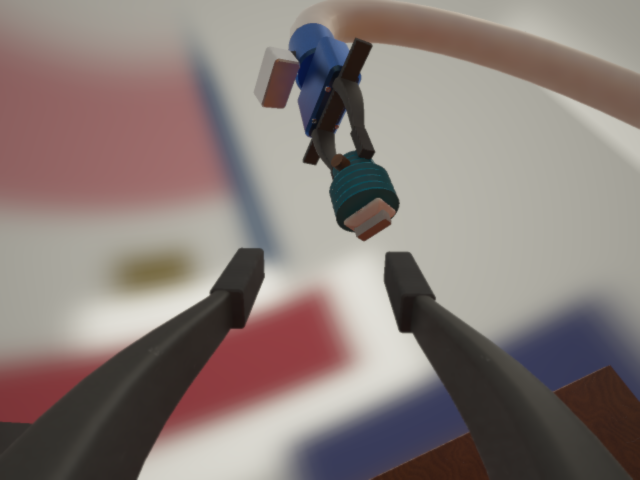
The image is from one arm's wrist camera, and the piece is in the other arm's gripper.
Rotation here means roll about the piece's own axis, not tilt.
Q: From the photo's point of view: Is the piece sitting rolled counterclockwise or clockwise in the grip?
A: Clockwise
